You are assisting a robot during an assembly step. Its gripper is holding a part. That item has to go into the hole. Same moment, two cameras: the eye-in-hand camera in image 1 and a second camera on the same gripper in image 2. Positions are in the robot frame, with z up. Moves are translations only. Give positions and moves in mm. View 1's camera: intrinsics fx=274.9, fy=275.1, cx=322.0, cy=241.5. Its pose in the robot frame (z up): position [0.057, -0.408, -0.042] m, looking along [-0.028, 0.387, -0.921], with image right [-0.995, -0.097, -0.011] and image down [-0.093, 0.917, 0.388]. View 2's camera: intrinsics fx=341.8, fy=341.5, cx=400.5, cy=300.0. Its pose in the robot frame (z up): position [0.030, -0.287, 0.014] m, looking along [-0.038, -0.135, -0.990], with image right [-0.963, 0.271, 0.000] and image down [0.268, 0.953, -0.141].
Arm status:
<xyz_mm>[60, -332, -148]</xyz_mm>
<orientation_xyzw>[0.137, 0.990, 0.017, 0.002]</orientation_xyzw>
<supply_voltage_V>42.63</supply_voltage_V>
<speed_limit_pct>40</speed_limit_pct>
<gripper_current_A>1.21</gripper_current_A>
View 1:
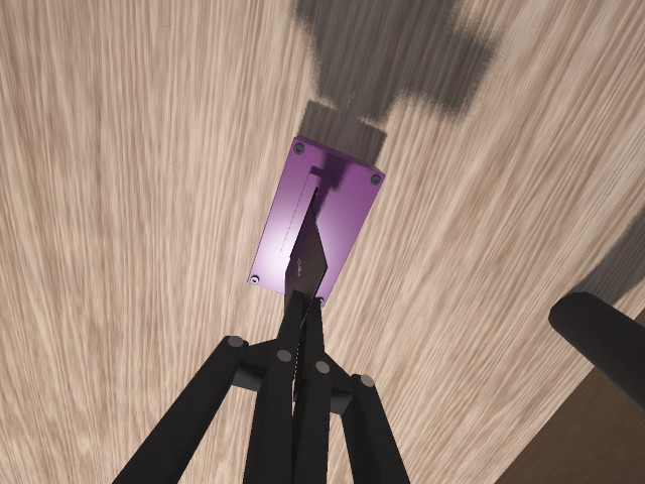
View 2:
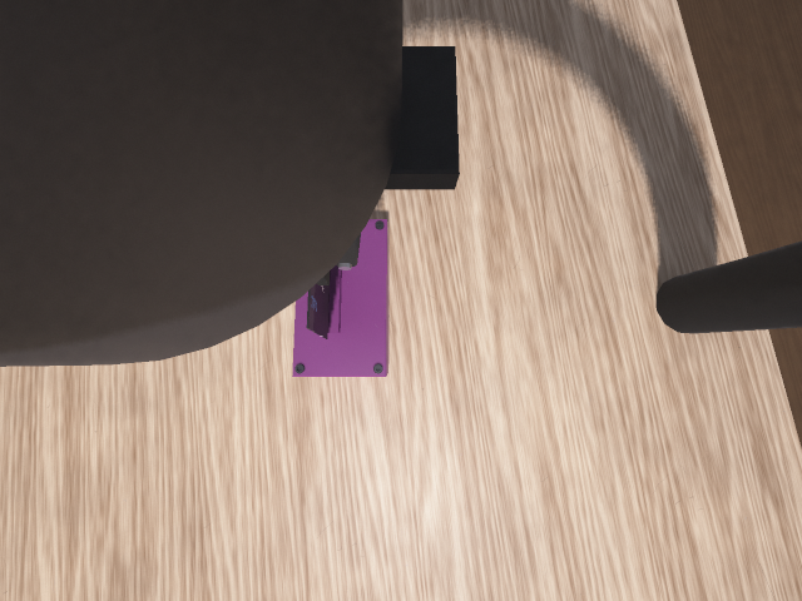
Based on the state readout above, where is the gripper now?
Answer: [60, -332, -148]
